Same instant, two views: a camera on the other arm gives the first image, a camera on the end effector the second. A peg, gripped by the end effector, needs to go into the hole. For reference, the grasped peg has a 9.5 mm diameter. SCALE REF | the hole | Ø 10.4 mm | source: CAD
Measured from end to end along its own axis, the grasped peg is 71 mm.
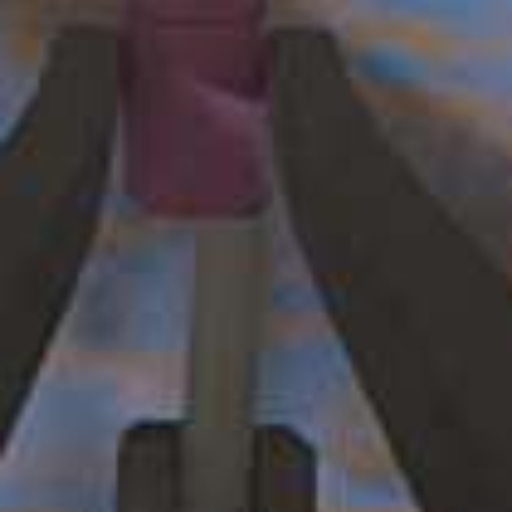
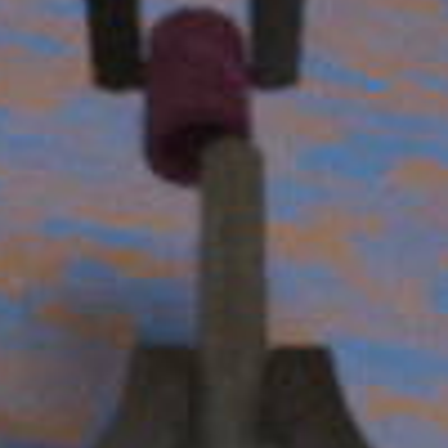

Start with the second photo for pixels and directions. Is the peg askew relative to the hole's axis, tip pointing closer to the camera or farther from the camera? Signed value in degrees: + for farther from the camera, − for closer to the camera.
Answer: -5

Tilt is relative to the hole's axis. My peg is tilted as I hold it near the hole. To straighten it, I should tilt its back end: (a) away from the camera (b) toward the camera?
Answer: b

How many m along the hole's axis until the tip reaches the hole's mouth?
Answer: 0.001 m

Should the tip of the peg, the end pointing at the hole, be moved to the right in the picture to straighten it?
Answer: No

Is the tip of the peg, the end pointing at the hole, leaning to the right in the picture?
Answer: Yes

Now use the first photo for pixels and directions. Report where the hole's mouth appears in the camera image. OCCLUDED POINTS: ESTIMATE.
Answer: (192, 186)

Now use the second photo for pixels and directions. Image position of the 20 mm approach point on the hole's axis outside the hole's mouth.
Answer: (200, 246)

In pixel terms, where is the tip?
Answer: (233, 160)

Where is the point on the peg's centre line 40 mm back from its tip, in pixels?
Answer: (231, 399)

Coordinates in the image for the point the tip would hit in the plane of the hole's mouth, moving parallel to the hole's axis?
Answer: (232, 153)

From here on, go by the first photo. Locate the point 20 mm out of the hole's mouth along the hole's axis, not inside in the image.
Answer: (190, 342)

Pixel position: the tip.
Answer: (235, 194)

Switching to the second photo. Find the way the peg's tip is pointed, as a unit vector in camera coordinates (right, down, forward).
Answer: [0.01, -0.71, 0.70]

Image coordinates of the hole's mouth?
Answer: (197, 149)

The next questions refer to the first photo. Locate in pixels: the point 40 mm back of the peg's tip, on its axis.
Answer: (214, 473)

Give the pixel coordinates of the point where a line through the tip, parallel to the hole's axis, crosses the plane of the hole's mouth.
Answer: (235, 183)
